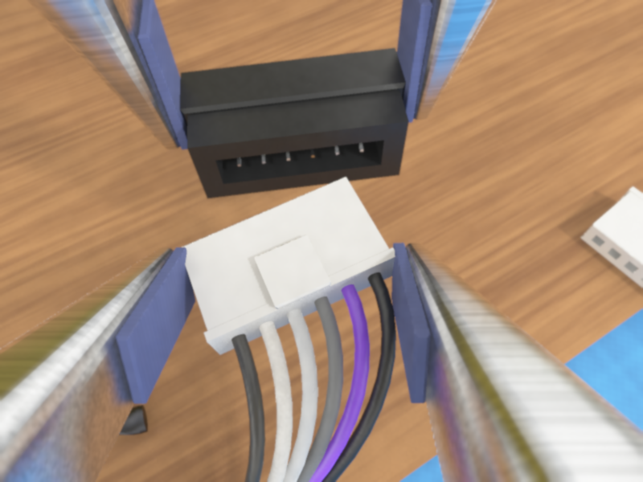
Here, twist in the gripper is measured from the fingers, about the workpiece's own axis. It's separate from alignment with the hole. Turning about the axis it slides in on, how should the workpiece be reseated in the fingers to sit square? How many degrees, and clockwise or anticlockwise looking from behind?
3 degrees clockwise
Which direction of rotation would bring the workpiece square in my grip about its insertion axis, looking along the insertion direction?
Clockwise
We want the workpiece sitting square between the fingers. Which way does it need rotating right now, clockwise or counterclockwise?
It needs rotating clockwise, by 3°.
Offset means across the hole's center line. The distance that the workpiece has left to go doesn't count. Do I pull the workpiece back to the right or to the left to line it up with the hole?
right
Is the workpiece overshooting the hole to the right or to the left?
left
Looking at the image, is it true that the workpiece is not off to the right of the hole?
Yes
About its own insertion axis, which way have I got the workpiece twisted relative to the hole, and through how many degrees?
Counterclockwise, through 4 degrees.
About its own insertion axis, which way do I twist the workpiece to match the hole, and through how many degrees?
Clockwise, through 4 degrees.
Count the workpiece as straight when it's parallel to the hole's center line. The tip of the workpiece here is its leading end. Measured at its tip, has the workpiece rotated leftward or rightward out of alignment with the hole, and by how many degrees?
Leftward, 17°
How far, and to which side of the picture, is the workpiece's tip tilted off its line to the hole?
17° to the left
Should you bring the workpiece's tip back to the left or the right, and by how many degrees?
The right, 17°
